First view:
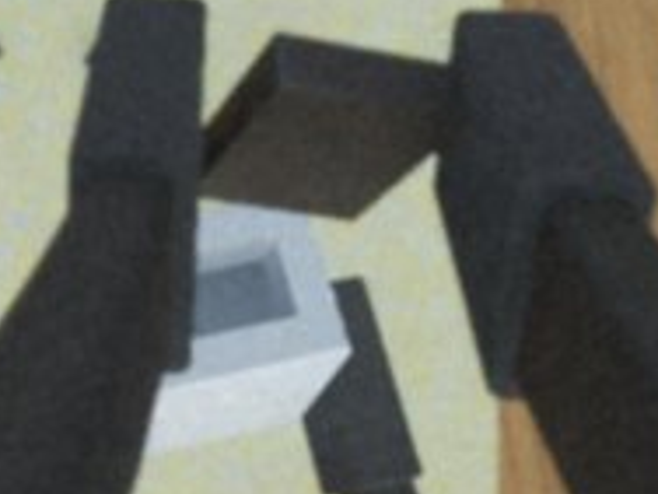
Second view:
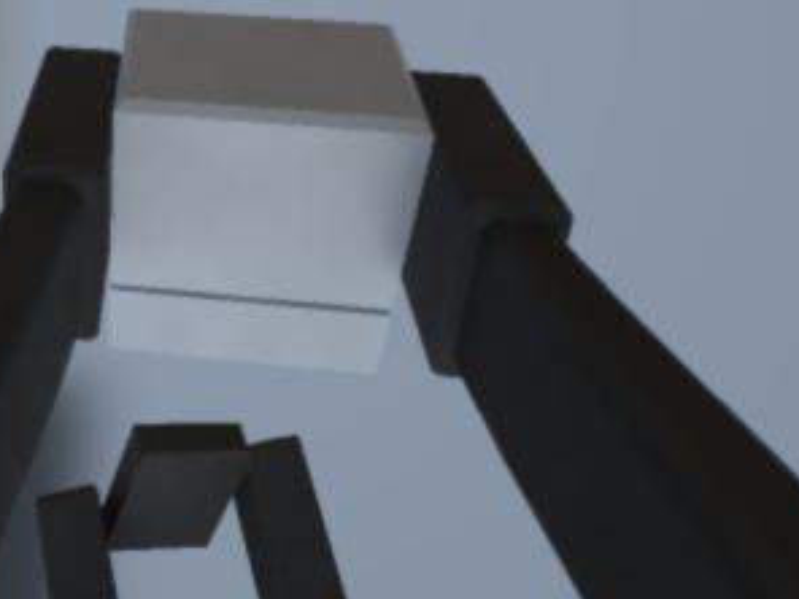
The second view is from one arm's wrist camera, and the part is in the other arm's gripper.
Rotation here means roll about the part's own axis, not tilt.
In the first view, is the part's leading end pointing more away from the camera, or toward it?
Away

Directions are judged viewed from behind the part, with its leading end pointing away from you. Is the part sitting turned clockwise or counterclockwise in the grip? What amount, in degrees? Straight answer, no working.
Counterclockwise, 2°
